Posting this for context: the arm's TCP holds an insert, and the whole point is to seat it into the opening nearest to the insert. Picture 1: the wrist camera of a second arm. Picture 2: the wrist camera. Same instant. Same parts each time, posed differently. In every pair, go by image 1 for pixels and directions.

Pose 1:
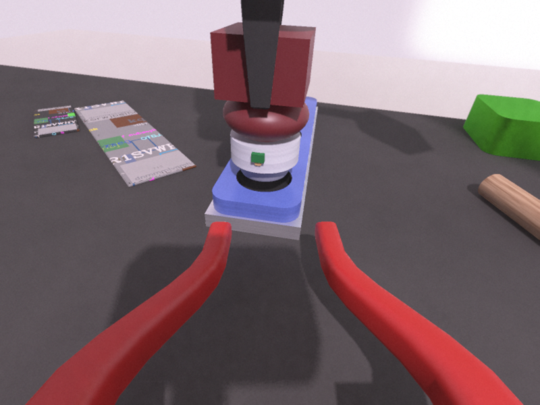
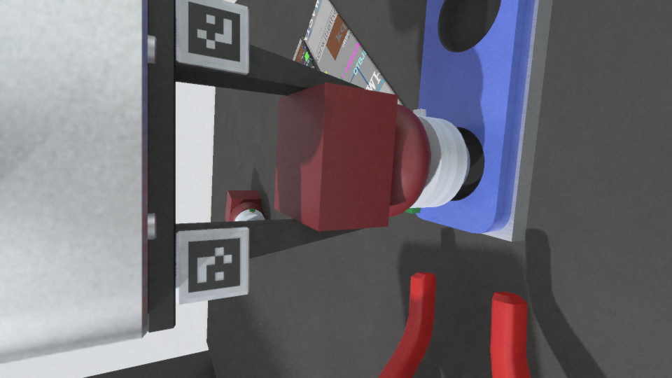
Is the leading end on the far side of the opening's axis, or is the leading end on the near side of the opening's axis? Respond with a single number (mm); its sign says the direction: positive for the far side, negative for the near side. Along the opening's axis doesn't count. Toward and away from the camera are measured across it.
0.0

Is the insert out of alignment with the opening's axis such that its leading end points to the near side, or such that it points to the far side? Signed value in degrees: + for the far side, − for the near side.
0

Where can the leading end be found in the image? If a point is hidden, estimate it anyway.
(264, 169)

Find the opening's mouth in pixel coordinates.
(264, 176)

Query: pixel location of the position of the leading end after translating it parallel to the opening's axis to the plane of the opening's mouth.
(264, 176)

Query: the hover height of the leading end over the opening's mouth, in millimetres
4.1 mm

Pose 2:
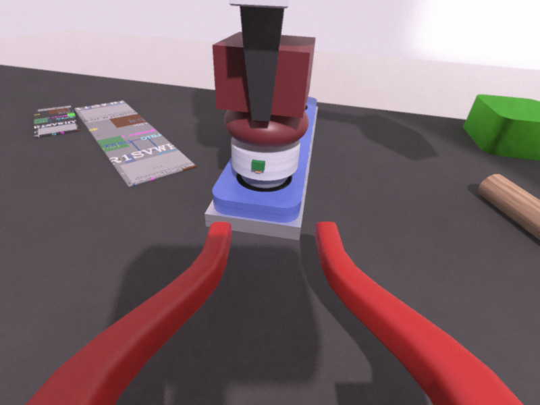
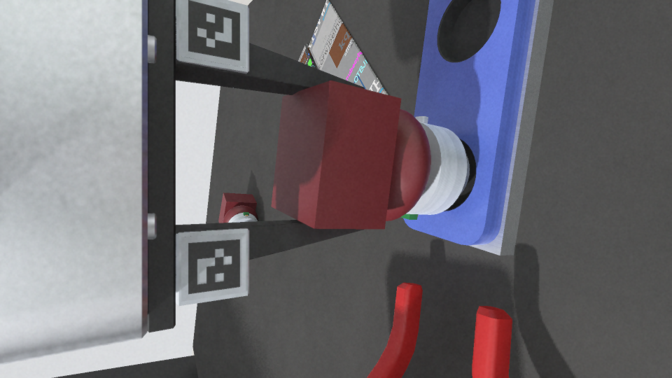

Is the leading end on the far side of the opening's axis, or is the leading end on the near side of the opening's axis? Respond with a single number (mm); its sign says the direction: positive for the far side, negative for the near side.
0.5

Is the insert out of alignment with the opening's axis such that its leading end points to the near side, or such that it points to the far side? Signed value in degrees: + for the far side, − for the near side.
0

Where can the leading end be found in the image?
(264, 175)

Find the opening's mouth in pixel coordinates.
(264, 176)

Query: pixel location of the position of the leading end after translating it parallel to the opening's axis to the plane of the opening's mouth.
(264, 175)

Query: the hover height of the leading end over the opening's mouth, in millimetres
0.2 mm

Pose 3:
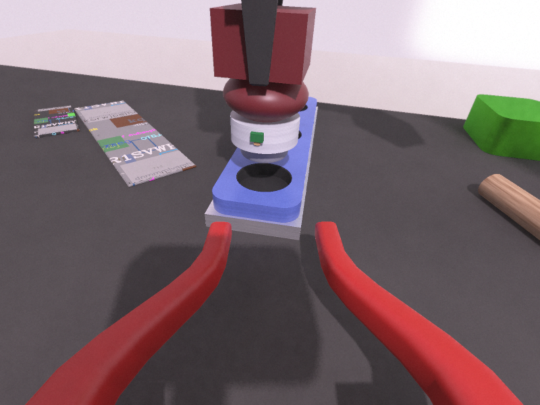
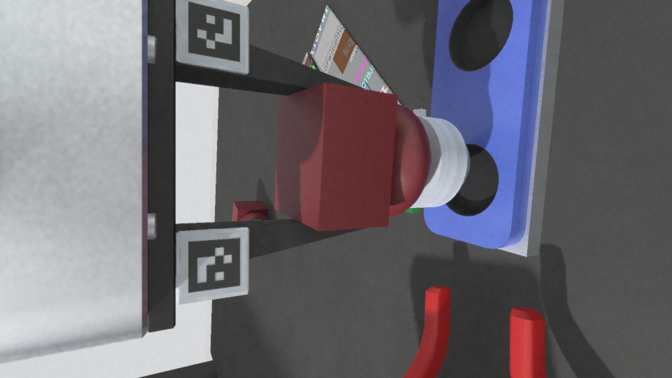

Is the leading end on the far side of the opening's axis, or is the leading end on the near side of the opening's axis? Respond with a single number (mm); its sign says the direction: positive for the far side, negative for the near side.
6.2

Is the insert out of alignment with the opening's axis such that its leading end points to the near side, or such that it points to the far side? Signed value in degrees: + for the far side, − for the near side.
0

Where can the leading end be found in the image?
(264, 152)

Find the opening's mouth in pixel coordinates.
(264, 176)

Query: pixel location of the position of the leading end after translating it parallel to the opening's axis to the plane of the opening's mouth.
(263, 170)

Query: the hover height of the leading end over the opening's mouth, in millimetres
10.7 mm

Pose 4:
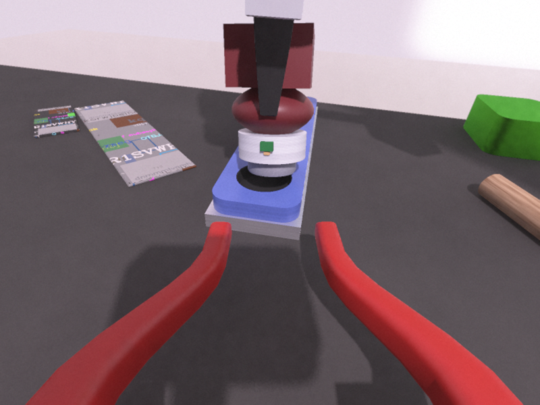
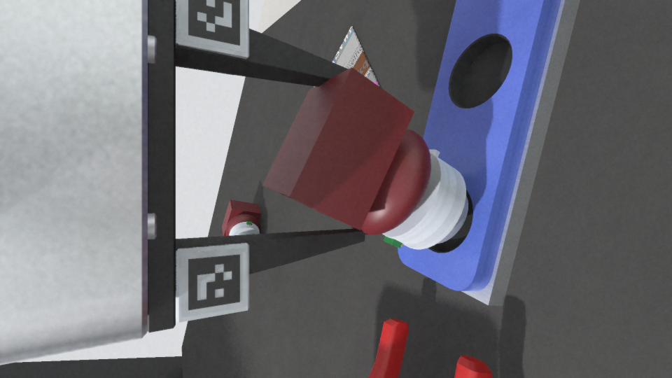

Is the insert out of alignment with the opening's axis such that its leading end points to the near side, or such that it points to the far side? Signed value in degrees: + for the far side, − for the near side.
-14

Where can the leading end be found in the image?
(271, 170)

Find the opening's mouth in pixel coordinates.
(264, 176)

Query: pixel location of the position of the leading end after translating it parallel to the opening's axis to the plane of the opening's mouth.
(271, 176)

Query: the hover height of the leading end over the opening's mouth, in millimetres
3.8 mm
